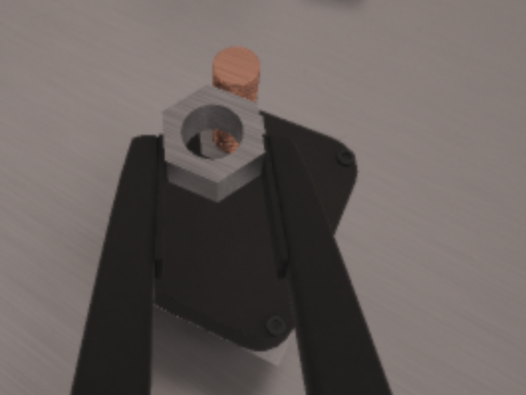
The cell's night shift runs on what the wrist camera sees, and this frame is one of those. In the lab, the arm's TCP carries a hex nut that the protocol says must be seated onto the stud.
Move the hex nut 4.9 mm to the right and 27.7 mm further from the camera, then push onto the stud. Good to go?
Yes. It's already straight, so go ahead.
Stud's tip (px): [236, 64]
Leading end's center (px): [212, 154]
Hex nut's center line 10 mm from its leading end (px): [212, 131]
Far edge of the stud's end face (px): [236, 45]
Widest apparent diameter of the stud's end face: 48 px
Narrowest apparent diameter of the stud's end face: 39 px
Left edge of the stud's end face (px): [212, 64]
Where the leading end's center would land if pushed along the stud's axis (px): [212, 167]
